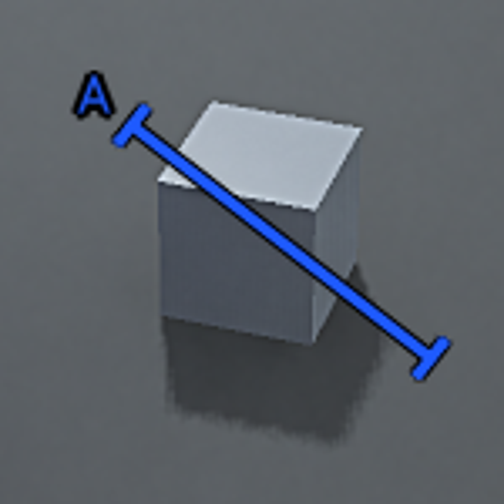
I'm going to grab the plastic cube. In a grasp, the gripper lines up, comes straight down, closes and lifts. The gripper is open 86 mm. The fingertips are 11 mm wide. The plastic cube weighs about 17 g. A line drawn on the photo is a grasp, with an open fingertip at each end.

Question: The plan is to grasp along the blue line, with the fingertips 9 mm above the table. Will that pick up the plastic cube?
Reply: Yes
